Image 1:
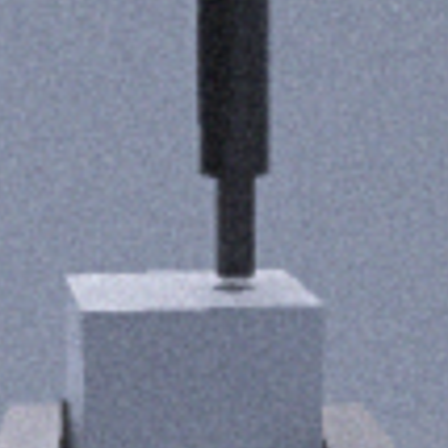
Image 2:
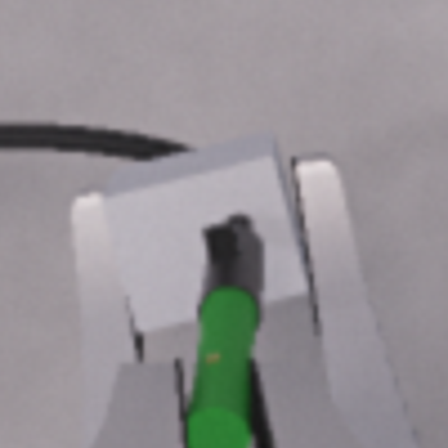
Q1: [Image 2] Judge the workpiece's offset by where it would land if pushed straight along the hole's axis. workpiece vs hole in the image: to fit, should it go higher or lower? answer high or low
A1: low
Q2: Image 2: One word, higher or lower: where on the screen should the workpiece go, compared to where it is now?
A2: lower
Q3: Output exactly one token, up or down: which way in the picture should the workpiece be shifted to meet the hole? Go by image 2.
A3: down
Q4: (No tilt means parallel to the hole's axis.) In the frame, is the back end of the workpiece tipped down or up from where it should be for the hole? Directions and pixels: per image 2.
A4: down
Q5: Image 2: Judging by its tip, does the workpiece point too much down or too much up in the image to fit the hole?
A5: up
